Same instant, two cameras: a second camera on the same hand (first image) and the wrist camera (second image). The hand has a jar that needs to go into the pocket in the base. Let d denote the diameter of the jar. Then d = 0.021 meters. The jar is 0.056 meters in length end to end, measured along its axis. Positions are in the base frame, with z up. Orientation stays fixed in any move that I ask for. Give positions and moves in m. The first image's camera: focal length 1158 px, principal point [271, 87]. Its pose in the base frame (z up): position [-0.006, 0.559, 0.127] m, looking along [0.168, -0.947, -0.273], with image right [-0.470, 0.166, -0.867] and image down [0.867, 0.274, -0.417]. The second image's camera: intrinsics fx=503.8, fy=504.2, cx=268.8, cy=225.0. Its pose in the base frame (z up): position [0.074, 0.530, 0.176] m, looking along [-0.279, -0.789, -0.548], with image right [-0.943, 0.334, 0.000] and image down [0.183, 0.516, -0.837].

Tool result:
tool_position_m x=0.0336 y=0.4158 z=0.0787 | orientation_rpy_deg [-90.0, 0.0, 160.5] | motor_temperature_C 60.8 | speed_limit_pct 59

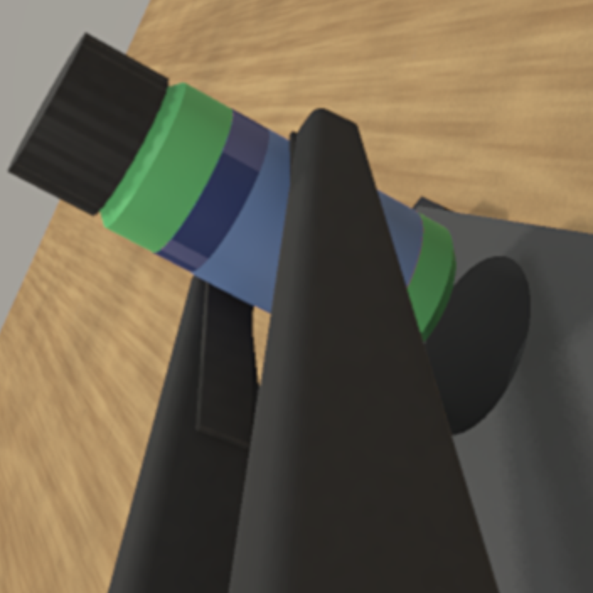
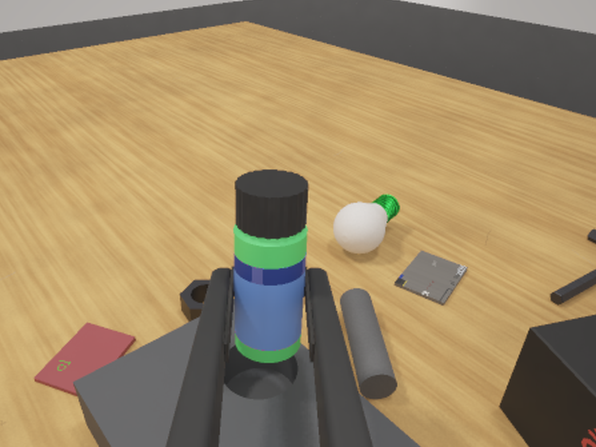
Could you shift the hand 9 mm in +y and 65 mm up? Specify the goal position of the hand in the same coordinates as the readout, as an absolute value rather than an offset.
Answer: x=0.0336 y=0.4248 z=0.1437

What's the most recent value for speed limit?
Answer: 59%
